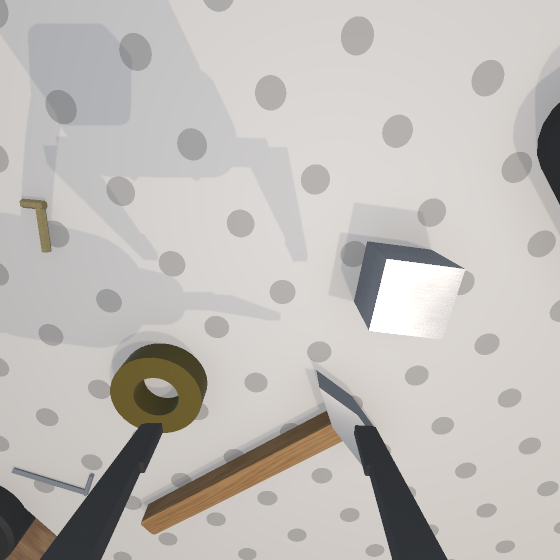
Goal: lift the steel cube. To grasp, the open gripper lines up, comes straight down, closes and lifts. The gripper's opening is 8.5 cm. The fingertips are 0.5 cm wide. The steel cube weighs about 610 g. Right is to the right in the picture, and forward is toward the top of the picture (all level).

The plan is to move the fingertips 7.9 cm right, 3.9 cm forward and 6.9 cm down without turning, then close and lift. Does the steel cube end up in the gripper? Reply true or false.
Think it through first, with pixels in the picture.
Open fingertips: (325, 290) and (467, 292)
Their height above the table: 2.5 cm
Way in: clear.
The fingers overlap it by 1.8 cm from their tips.
Width at the pads: 4.3 cm
Once gripped, the pads press on it about 5° from head-on.
Weight: about 610 g
Center of mass: (402, 287), 0.1 cm horizontally from the middle of where it's gripped
The pads can hold that.
Answer: true

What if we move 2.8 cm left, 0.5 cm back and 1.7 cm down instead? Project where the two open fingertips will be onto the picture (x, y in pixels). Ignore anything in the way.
(119, 409) and (290, 411)

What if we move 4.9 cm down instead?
(191, 364) and (337, 365)

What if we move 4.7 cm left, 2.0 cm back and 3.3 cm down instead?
(103, 410) and (254, 412)

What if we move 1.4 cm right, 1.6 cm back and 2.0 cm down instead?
(207, 423) and (371, 424)

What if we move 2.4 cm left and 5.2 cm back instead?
(127, 509) and (298, 511)

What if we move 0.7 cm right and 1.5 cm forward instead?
(176, 399) and (374, 401)

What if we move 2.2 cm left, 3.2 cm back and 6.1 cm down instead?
(167, 396) and (297, 397)

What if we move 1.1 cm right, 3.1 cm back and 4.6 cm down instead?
(213, 410) and (353, 411)
